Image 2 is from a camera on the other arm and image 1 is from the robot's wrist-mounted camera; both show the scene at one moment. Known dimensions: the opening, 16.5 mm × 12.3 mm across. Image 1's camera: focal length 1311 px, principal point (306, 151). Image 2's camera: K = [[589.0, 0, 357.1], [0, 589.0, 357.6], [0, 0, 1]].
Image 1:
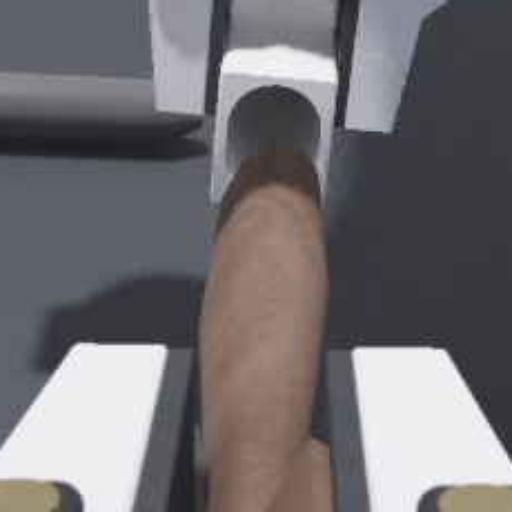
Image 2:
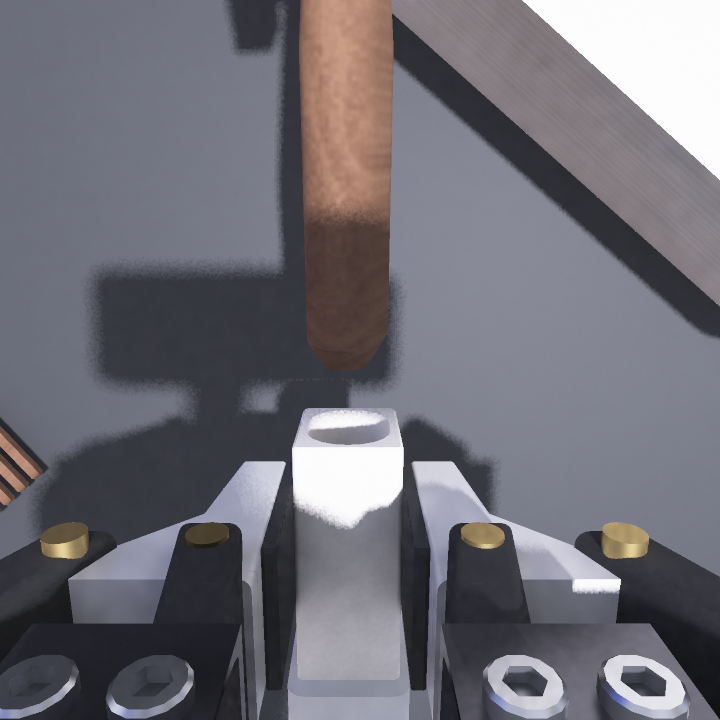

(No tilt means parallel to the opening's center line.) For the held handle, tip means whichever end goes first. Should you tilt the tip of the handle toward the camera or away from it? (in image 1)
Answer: toward
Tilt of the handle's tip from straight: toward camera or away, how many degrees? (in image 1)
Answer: Away, 9°
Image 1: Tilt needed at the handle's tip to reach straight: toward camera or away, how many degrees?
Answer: Toward, 9°
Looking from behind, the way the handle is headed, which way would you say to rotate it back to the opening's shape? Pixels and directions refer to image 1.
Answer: Counterclockwise.
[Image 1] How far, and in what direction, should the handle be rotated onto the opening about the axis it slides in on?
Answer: 24 degrees counterclockwise
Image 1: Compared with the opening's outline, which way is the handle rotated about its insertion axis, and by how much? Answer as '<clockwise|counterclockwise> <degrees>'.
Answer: clockwise 24
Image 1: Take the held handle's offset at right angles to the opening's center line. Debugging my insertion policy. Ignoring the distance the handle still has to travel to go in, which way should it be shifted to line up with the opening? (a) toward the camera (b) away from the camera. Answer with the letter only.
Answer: a
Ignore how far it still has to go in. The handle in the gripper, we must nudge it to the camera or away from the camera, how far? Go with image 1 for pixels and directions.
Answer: To the camera, 2.1 mm.
